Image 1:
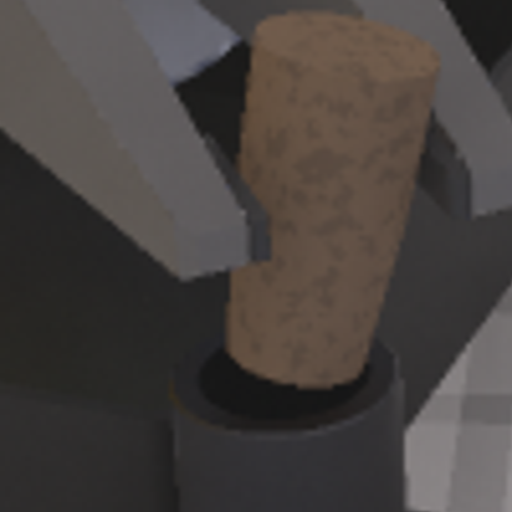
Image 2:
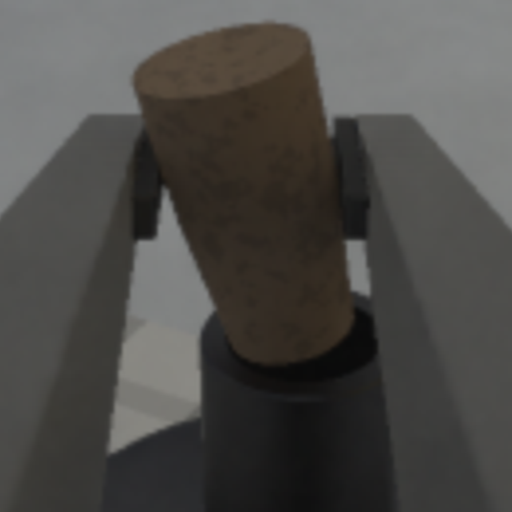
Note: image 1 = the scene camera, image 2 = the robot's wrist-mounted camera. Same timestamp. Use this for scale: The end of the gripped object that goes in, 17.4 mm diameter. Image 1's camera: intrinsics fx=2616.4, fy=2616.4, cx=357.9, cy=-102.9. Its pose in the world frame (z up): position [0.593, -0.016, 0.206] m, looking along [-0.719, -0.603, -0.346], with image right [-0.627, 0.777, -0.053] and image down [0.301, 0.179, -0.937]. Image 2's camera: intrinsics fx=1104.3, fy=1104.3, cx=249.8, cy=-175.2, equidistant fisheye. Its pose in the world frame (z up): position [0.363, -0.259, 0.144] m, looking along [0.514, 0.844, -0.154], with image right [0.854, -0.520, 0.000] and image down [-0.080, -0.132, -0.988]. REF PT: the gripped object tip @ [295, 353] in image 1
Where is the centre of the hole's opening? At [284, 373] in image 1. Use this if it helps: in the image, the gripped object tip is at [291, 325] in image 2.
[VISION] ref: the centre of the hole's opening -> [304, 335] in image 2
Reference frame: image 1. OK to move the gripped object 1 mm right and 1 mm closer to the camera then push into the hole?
Not yet. That move goes the wrong way. Swing the gripped object's back end 13° left and 4° closer to the camera, pivoting on its bottom. Shift the gripped object 1 mm left and 1 mm closer to the camera. Then slide it straight in.
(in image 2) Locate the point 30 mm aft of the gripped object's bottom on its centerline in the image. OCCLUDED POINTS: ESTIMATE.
[228, 88]
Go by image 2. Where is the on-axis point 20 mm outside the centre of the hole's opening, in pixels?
[307, 182]
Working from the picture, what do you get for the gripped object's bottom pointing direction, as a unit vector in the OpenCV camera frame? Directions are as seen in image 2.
[0.23, 0.96, 0.15]
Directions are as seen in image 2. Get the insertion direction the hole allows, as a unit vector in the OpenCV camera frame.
[0.00, 0.99, 0.15]
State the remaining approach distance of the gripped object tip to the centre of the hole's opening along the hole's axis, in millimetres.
2 mm
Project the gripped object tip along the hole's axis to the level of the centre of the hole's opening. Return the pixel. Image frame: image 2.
[291, 338]
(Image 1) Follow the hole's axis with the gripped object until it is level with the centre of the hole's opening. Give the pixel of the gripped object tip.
[296, 368]
